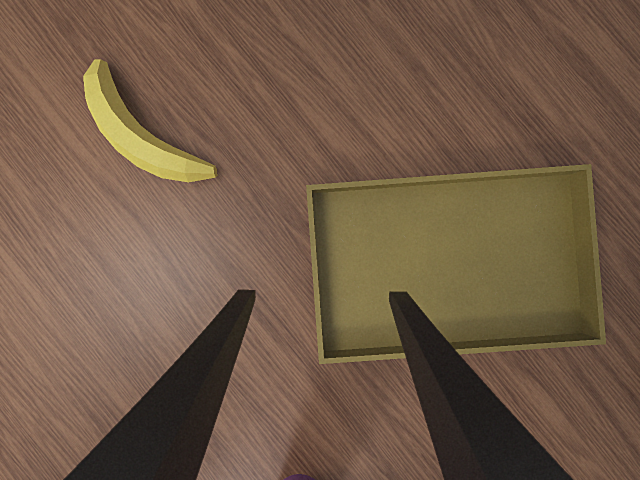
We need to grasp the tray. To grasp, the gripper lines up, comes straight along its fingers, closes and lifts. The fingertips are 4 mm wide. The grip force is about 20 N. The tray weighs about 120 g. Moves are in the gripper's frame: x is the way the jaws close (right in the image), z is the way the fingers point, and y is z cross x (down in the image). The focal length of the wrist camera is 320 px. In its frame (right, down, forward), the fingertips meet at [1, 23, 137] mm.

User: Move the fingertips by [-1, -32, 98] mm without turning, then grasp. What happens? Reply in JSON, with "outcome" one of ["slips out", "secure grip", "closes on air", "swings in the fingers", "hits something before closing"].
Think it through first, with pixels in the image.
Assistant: Open fingertips: [280, 181] and [363, 181]
Their height above the table: 47 mm
Way in: clear.
Between the pads: nothing. They close 77 mm to the side of it.
Answer: {"outcome": "closes on air"}

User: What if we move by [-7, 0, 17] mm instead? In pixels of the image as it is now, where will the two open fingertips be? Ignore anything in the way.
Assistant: [247, 275] and [367, 276]

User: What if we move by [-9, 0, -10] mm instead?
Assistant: [226, 305] and [369, 306]

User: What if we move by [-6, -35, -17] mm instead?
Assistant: [223, 225] and [390, 227]

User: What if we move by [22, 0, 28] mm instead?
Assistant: [310, 267] and [422, 268]

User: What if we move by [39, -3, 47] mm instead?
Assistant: [341, 247] and [443, 248]

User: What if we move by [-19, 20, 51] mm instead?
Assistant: [243, 281] and [338, 282]

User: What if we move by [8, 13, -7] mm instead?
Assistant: [272, 329] and [408, 330]
